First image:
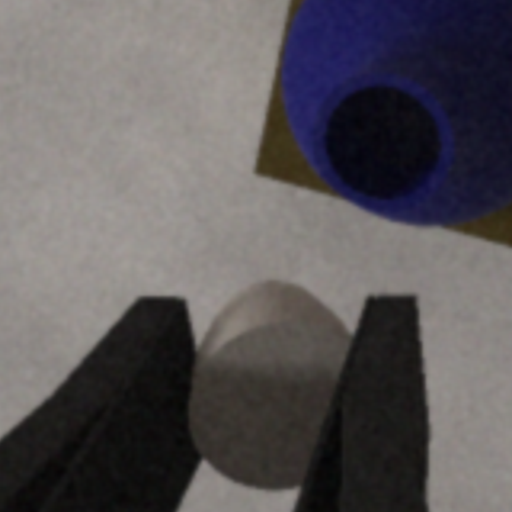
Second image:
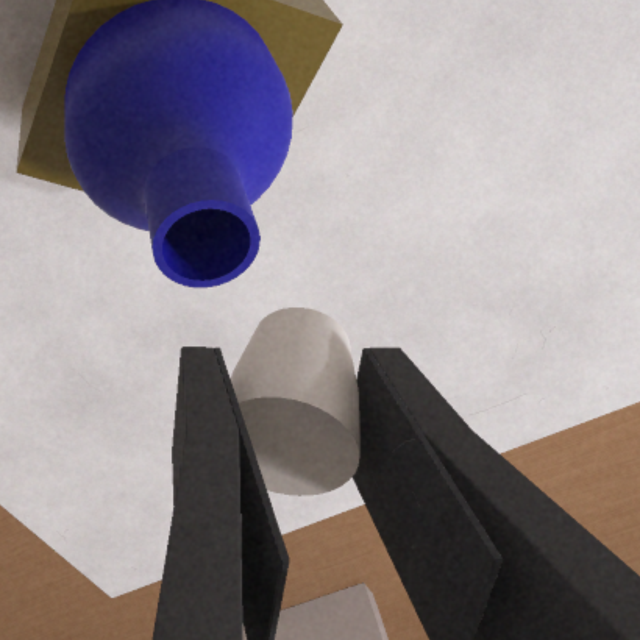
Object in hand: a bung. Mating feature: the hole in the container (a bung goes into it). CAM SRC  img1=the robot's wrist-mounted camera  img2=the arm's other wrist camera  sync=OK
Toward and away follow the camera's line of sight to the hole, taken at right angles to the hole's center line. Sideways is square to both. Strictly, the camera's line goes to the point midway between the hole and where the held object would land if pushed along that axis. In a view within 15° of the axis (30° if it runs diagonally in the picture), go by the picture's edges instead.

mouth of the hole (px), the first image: [383, 143]
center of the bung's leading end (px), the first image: [271, 335]
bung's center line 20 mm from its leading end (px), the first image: [282, 393]
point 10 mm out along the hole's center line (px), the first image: [372, 157]
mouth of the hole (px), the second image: [206, 245]
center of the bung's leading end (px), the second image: [301, 343]
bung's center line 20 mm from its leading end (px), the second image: [287, 428]
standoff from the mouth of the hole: 50.5 mm
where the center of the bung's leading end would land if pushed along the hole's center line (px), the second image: [246, 191]
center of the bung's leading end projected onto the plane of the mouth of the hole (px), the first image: [348, 224]
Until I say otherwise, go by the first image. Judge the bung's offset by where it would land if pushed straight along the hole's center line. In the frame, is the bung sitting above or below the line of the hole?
Below
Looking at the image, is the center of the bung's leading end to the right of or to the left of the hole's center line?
left
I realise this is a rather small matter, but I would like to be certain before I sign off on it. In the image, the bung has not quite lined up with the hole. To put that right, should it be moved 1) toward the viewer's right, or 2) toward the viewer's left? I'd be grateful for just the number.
1
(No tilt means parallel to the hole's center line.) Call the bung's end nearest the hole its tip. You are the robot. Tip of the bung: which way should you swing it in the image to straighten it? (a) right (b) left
a
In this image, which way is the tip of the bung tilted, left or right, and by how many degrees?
Left, 19 degrees
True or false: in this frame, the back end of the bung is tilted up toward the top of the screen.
True
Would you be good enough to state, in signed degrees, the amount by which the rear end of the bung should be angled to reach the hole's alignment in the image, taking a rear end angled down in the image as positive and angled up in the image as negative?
+2°
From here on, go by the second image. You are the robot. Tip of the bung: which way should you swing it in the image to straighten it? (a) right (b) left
b
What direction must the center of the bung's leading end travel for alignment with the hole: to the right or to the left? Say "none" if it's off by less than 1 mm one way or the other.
left
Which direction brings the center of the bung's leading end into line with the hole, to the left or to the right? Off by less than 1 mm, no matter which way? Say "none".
left
